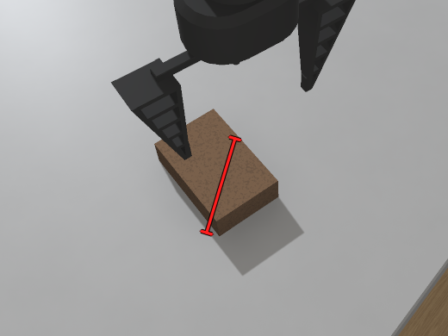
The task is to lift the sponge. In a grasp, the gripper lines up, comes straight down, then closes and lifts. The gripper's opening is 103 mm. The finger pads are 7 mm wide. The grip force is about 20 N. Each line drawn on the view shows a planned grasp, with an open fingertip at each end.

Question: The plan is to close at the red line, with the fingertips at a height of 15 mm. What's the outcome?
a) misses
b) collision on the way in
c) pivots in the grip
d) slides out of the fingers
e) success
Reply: b
